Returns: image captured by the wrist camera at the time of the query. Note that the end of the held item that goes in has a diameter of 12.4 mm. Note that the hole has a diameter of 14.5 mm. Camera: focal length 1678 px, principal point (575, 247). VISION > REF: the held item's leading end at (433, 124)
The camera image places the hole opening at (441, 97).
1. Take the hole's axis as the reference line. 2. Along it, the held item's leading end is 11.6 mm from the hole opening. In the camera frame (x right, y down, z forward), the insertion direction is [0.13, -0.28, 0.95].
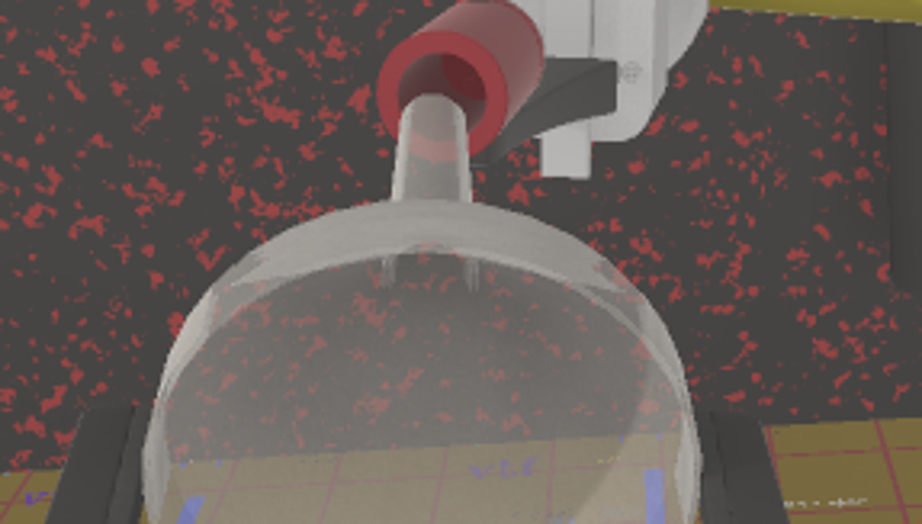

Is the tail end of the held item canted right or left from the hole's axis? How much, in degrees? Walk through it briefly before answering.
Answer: Leading end at (433, 124)
50 mm back along its center line: (429, 284)
If it were straight, that would be at (349, 207)
The difference has a component of 74.6 px right
At about 7.78 px/mm, that's 74.6 / 7.78 = 9.6 mm
Its tail end leans asin(9.6 / 50) = 11° that way, so its leading end points left
Final answer: right, 11 deg

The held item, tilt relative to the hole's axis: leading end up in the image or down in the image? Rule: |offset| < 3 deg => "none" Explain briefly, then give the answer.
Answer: Leading end at (433, 124)
50 mm back along its center line: (429, 284)
If it were straight, that would be at (349, 207)
The difference has a component of 78.8 px down in the image
At about 7.64 px/mm, that's 78.8 / 7.64 = 10.3 mm
Its tail end leans asin(10.3 / 50) = 12° that way, so its leading end points up in the image
Final answer: up

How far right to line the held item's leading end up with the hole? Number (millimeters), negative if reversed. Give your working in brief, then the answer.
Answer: Leading end at (433, 124), hole at (441, 97)
Gap along the axis ≈ 11.6 mm
Pushed straight in, it lands at (448, 109)
Its miss has a component of 6.4 px right
Scale that way ≈ 6.16 px/mm
Offset = 6.4 / 6.16 = 1.0 mm
Final answer: -1.0

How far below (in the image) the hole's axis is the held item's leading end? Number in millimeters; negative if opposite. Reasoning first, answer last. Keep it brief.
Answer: Leading end at (433, 124), hole at (441, 97)
Gap along the axis ≈ 11.6 mm
Pushed straight in, it lands at (448, 109)
Its miss has a component of 11.4 px down in the image
Scale that way ≈ 6.17 px/mm
Offset = 11.4 / 6.17 = 1.8 mm
Final answer: 1.8
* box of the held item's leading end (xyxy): [400, 94, 465, 153]
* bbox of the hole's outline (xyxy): [397, 52, 486, 141]
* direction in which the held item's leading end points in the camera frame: [-0.07, -0.47, 0.88]
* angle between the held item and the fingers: 5 deg
